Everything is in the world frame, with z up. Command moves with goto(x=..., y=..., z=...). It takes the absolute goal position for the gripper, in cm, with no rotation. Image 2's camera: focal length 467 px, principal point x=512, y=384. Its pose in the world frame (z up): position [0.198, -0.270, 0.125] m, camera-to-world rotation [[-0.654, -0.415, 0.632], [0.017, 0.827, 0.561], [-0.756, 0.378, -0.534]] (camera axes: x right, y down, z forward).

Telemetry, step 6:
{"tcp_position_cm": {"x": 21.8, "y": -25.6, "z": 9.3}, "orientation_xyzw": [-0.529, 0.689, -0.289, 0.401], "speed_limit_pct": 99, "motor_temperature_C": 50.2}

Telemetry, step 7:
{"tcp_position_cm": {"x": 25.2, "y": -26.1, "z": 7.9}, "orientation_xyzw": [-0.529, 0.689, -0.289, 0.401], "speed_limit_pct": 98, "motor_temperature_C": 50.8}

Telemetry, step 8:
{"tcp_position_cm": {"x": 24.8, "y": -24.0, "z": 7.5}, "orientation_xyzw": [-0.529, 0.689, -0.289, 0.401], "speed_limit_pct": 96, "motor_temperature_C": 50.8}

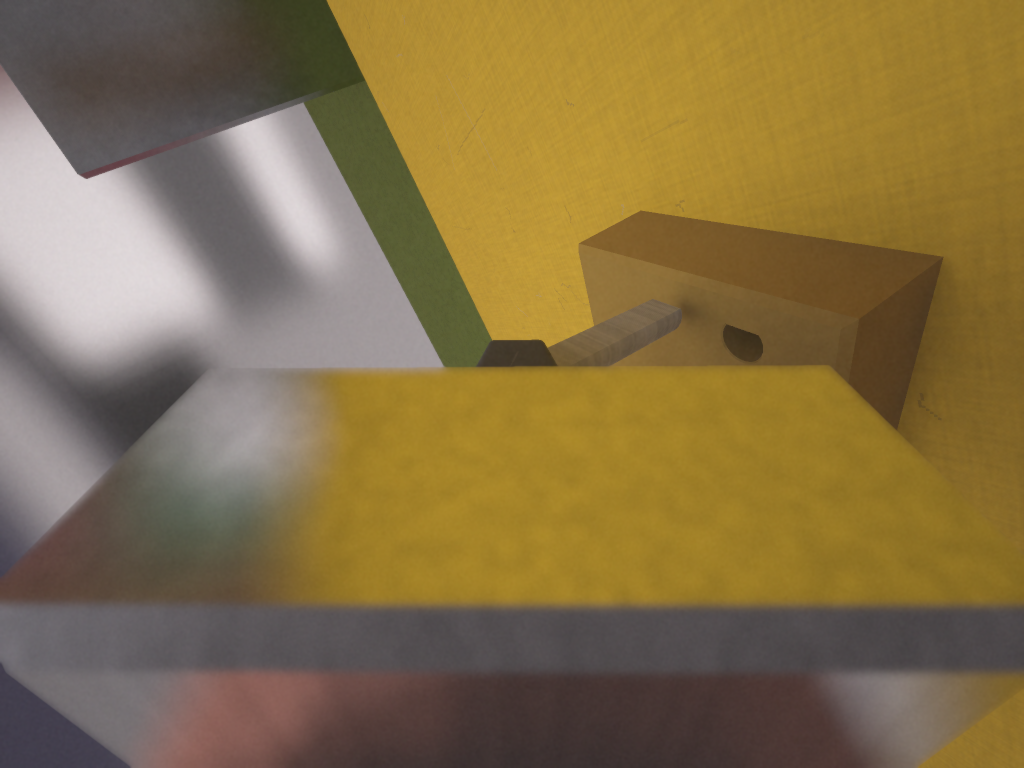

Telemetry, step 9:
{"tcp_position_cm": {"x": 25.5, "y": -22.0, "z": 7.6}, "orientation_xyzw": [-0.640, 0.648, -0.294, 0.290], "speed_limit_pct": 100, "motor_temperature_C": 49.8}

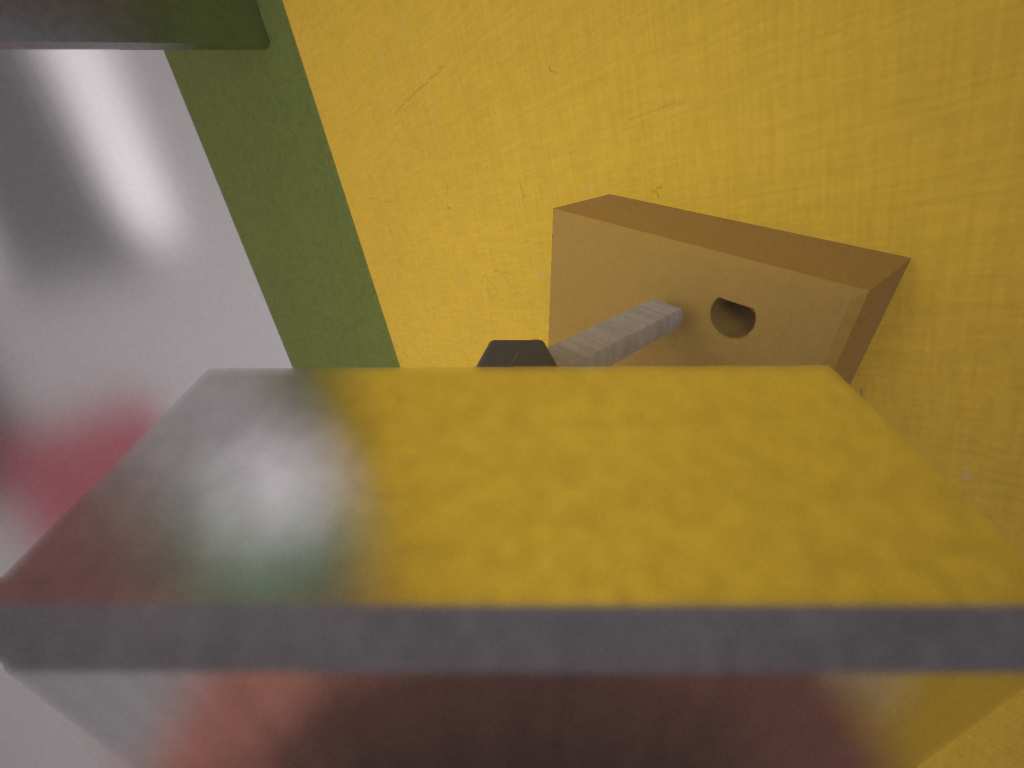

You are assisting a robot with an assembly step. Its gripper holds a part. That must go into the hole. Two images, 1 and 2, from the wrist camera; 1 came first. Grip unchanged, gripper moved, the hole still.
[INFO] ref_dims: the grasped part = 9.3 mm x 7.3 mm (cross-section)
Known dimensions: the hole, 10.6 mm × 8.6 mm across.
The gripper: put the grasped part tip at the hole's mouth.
goto(x=24.2, y=-22.2, z=6.9)
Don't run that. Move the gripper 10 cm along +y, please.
goto(x=25.5, y=-12.0, z=7.6)
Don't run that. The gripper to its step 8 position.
goto(x=24.8, y=-24.0, z=7.5)
